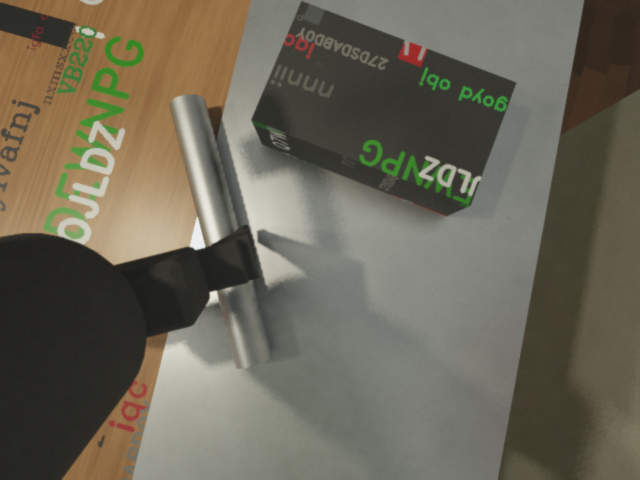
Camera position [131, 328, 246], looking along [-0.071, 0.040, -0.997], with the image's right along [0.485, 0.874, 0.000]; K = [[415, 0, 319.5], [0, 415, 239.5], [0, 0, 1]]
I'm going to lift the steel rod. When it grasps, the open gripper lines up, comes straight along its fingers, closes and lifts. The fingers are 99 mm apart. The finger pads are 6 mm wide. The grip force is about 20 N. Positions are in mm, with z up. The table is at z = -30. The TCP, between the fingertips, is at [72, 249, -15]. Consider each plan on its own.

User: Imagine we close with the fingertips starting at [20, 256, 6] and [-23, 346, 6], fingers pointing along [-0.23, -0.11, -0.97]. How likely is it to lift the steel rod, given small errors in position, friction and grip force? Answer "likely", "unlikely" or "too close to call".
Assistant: unlikely

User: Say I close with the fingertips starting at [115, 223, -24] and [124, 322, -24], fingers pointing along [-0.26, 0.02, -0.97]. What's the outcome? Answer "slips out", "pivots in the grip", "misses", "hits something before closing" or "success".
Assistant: pivots in the grip

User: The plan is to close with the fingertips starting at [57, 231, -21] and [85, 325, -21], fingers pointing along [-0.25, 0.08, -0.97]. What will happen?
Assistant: It's held firmly, and lifts cleanly.

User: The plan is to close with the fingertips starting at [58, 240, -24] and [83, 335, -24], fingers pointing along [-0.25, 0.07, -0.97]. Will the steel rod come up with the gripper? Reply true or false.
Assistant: true

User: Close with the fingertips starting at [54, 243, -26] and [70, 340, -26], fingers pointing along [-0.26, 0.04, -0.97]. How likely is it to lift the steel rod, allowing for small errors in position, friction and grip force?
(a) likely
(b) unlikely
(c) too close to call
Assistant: a

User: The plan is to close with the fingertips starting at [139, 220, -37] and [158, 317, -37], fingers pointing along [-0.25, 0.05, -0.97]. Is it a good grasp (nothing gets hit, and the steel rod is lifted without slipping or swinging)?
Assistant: No.

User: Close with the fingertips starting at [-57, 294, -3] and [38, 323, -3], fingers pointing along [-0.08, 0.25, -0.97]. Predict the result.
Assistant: The fingers miss it, and close on air.

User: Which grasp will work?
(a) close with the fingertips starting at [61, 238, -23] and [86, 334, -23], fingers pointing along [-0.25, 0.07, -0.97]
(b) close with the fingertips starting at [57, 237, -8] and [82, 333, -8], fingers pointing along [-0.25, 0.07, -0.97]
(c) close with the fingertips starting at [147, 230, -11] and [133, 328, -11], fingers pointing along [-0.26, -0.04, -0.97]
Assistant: (a)

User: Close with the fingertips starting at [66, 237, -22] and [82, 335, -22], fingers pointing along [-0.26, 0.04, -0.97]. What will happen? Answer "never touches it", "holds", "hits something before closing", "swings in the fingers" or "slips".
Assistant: holds
